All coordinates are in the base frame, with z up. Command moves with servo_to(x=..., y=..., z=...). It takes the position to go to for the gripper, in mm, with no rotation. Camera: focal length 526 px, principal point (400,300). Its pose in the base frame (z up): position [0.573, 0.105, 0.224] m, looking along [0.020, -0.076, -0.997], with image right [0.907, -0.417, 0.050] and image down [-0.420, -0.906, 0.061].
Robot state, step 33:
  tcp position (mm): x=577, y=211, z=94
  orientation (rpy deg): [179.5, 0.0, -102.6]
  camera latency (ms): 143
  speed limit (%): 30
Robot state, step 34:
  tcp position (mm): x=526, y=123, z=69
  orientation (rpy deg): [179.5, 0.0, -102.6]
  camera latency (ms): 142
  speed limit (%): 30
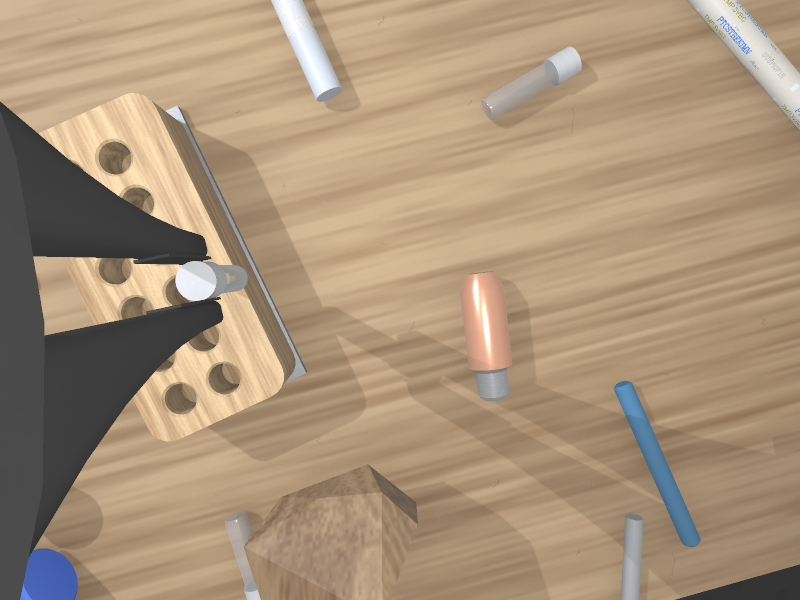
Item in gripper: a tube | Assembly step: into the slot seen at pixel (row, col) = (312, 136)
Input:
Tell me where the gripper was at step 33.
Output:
x=577, y=211, z=94
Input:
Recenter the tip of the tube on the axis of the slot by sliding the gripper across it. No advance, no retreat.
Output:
servo_to(x=489, y=127, z=69)
